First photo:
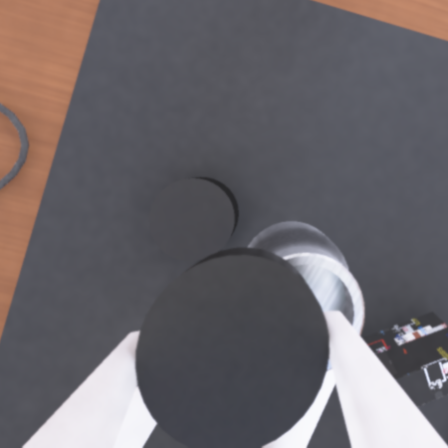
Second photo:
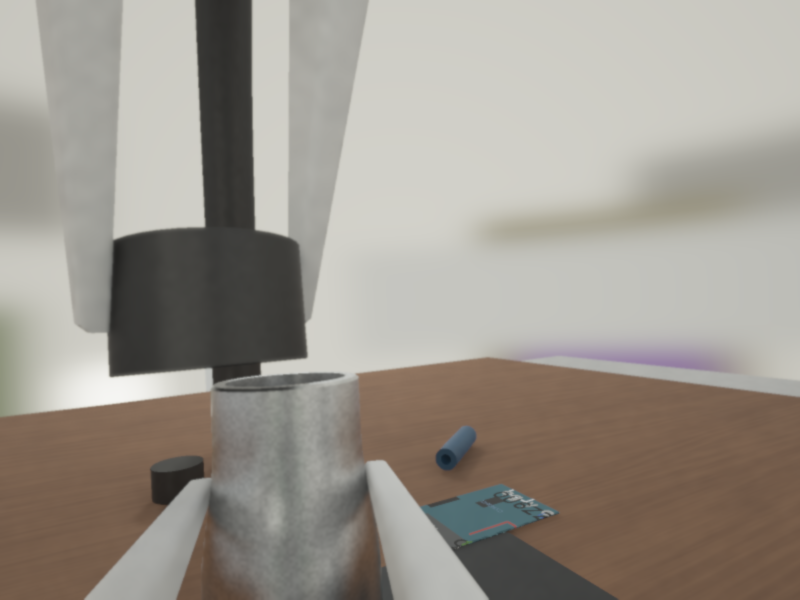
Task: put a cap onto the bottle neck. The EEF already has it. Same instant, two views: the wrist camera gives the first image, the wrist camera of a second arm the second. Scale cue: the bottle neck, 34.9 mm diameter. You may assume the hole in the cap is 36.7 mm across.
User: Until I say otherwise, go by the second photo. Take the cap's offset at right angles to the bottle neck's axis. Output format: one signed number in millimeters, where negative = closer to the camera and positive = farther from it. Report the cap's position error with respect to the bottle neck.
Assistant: -7.1
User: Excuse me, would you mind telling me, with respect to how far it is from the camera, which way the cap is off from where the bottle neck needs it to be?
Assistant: Too near the camera
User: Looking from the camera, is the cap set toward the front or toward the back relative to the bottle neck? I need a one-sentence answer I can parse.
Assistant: It is set toward the front.
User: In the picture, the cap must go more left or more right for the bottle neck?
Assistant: More right
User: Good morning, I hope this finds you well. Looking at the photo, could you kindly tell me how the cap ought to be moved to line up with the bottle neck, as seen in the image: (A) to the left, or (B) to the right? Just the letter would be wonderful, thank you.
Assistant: B
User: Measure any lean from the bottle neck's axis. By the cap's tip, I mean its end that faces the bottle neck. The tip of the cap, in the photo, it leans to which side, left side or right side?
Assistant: right
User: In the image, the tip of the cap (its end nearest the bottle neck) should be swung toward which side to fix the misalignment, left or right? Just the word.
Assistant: left
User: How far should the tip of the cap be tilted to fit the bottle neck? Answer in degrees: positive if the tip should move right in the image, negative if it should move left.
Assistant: -2°
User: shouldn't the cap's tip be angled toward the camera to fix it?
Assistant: no
